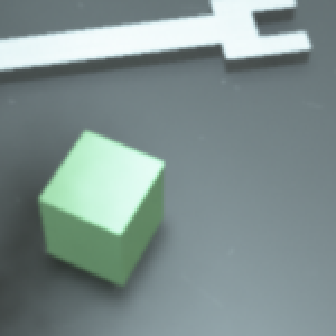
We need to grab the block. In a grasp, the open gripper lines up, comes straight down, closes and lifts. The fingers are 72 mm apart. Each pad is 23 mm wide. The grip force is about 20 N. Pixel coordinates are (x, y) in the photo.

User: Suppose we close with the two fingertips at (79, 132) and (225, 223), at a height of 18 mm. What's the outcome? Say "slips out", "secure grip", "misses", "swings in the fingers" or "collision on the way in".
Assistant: secure grip
